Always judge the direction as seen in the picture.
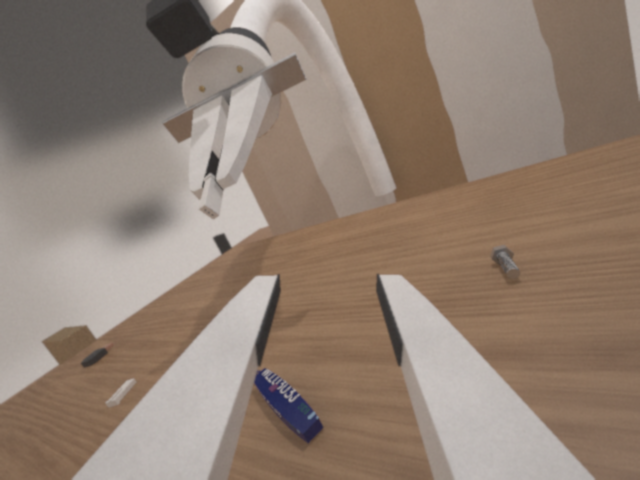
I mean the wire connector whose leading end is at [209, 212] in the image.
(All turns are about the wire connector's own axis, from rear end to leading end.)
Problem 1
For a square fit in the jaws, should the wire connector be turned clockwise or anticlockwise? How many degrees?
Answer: clockwise, 14 degrees

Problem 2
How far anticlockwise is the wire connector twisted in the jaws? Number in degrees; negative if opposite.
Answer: 14
